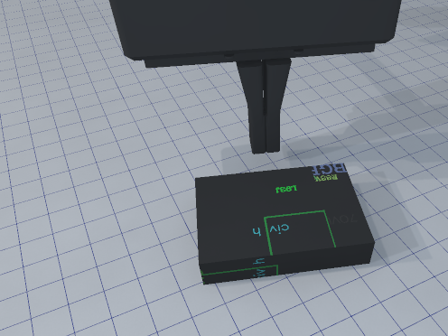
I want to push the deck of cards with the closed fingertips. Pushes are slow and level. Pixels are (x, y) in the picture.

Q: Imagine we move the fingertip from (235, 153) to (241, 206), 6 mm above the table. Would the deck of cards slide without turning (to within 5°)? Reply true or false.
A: false
